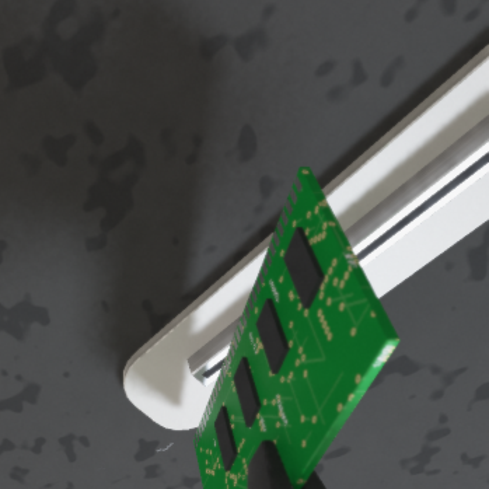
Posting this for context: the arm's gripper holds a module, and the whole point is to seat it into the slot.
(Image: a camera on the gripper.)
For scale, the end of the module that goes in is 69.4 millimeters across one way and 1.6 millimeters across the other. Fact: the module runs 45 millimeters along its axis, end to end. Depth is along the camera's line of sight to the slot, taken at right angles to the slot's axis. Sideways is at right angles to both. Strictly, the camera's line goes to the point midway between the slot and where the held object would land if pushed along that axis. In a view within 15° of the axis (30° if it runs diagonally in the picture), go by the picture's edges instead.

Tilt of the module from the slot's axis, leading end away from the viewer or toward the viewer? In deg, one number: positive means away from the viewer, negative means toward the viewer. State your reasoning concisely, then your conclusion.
If it were straight, the module would be seen about 33° from end-on
It's seen about 42° from end-on
Its back end leans 42 - 33 = 9° away from the viewer, so its leading end points toward the viewer
So: -9

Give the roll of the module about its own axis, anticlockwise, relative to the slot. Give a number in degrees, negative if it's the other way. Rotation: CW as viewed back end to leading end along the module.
38

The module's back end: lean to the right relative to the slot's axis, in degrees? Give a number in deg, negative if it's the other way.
-5

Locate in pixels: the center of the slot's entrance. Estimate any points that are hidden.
(343, 269)

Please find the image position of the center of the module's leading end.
(238, 331)

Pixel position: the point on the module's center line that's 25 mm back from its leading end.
(264, 416)

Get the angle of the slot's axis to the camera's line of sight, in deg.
32°

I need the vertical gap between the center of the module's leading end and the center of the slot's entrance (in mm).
7.5 mm

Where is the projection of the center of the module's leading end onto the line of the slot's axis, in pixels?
(355, 285)

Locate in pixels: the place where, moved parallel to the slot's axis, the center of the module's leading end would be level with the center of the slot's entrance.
(232, 314)

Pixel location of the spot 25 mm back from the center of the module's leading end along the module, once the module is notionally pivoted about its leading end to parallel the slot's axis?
(266, 398)
